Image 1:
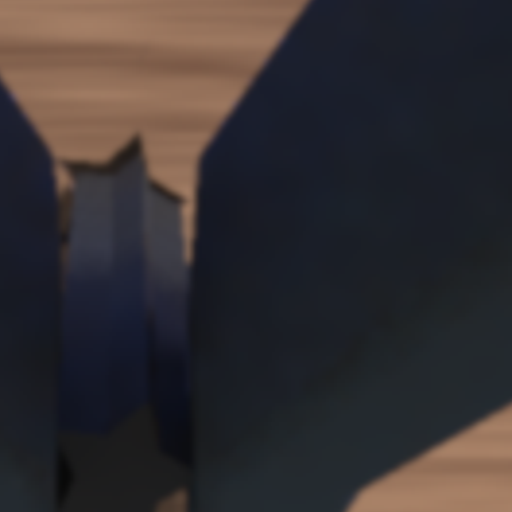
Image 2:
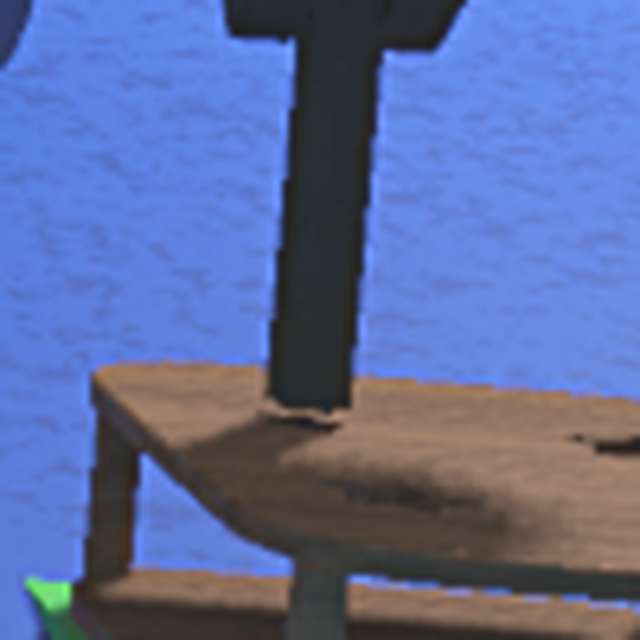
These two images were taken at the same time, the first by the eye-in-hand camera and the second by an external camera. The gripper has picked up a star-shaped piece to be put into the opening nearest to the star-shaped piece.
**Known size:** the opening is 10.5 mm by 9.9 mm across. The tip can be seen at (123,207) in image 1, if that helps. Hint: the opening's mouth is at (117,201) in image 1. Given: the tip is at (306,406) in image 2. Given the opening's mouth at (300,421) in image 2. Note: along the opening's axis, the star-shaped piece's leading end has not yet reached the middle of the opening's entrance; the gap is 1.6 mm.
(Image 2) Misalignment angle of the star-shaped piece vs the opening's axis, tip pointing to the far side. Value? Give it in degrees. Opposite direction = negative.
0
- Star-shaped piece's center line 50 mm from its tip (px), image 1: (121,427)
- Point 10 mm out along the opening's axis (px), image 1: (116,235)
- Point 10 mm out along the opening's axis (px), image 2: (309,320)
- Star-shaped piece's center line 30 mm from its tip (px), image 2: (334,100)
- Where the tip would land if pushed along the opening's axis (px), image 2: (305,422)
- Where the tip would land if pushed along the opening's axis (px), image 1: (123,202)
